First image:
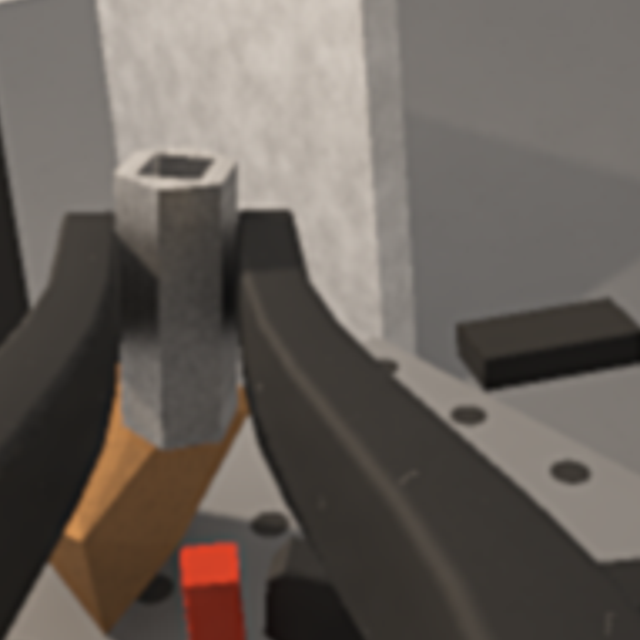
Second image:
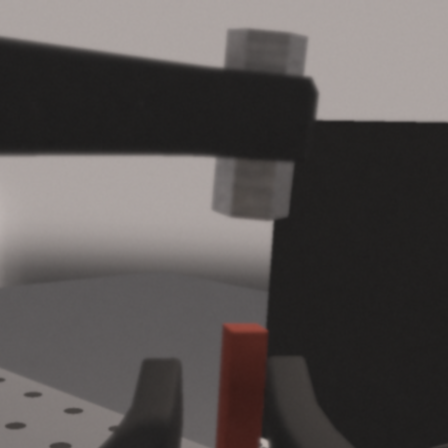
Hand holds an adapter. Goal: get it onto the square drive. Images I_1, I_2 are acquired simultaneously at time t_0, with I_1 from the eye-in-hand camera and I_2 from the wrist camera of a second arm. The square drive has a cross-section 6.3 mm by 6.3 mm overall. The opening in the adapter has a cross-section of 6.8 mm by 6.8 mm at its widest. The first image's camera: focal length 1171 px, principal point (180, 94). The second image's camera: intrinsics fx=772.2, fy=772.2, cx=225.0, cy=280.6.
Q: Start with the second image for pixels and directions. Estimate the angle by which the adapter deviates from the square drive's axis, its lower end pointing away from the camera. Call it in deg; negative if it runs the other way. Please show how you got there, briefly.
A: Lower end at (249, 214)
20 mm back along its center line: (261, 91)
If it were straight, that would be at (257, 92)
The difference has a component of 1.0 px closer to the camera
At about 0.55 px/mm, that's 1.0 / 0.55 = 1.8 mm
Its top leans asin(1.8 / 20) = 5° that way, so its lower end points farther from the camera
Final answer: 5

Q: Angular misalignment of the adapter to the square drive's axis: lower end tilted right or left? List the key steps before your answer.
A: Lower end at (249, 214)
20 mm back along its center line: (261, 91)
If it were straight, that would be at (257, 92)
The difference has a component of 4.5 px right
At about 6.15 px/mm, that's 4.5 / 6.15 = 0.7 mm
Its top leans asin(0.7 / 20) = 2° that way, so its lower end points left
Final answer: left

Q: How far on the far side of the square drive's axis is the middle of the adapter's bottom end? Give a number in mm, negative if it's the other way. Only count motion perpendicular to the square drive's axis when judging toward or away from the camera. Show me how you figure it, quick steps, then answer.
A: The second image: lower end at (249, 214), square drive at (245, 327)
The first image: lower end at (180, 418), square drive at (209, 564)
Let g be the gap along the axis, d the offset away from the second image's camera, and s the offset to the right in the second image
s ≈ -0.5 mm
In the second image it looks 19.0 mm out along the axis: 0.98 g + 0.21 d = 19.0
In the first image it looks -1.2 mm across the axis (right is positive): -0.93 d + 0.37 s = -1.2
Solving: g = 19.2 mm, d = 1.1 mm
Final answer: 1.1

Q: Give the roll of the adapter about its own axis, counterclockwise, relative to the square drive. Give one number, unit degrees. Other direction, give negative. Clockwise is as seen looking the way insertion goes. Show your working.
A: Across its lower end, its midline runs from (213, 210) to (285, 217)
Matched to the square drive, that would run from (214, 212) to (283, 215)
So it's rolled about 17° clockwise
Final answer: -17

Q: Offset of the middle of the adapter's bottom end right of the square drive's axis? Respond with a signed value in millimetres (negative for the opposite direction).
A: -0.5
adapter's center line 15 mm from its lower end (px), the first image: (178, 293)
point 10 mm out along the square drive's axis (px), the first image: (200, 489)
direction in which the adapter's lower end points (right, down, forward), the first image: [0.01, 0.96, 0.29]
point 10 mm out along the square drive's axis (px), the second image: (248, 269)
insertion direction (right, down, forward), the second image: [-0.06, 0.99, 0.16]
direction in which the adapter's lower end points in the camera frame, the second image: [-0.09, 0.96, 0.25]
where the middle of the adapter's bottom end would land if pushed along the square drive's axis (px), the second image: (242, 325)
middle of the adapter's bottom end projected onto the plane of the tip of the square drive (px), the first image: (198, 565)
